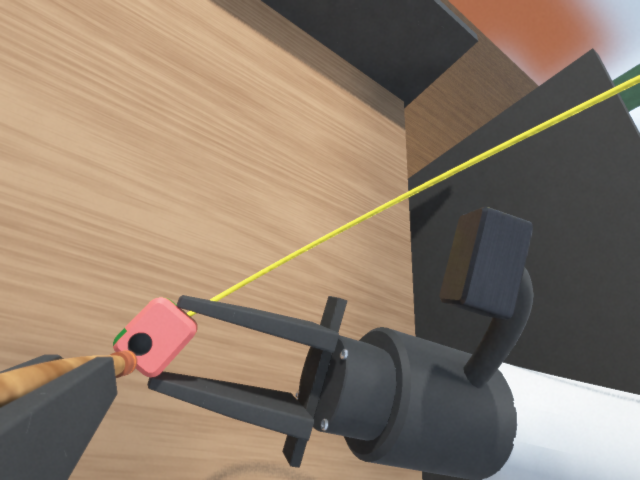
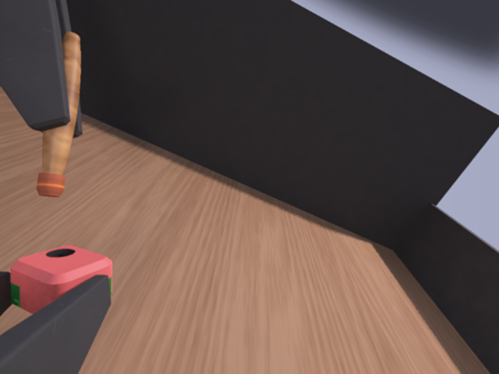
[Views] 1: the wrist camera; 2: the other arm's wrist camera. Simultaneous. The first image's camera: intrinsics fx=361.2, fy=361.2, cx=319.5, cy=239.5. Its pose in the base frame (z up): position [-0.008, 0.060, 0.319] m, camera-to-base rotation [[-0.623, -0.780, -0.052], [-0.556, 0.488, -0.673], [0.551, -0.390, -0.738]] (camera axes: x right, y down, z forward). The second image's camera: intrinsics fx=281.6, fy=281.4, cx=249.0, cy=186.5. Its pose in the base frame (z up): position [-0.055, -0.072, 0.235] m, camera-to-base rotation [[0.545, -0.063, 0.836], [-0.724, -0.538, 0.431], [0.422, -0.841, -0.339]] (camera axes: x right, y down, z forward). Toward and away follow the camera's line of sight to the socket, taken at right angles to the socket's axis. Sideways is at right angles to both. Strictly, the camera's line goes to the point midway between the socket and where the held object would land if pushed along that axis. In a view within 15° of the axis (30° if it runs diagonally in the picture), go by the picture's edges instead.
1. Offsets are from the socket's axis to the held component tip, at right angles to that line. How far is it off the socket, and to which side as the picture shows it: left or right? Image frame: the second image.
3.7 mm to the left

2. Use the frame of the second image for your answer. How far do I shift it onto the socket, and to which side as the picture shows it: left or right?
3.7 mm to the right

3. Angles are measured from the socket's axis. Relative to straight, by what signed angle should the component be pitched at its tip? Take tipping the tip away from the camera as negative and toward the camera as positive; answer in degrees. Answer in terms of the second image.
-15°

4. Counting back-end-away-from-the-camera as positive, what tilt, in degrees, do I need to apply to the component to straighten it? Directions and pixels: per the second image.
-15 degrees

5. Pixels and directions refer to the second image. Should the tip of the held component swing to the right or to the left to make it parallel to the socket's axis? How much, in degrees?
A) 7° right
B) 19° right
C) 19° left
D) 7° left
A

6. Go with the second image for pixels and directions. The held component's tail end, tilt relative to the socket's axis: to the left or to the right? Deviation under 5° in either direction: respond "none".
Right
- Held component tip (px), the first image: (128, 361)
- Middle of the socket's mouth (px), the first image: (140, 344)
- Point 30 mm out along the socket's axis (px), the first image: (123, 354)
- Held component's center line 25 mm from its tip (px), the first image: (85, 373)
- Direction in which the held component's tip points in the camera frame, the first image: [0.02, 0.19, 0.98]
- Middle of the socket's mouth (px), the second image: (60, 252)
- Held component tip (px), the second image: (49, 196)
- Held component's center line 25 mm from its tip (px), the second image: (58, 135)
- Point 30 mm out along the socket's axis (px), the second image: (60, 180)
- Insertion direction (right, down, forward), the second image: [-0.08, 0.99, 0.13]
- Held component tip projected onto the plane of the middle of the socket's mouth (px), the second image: (49, 253)
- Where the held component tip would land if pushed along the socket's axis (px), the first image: (141, 352)
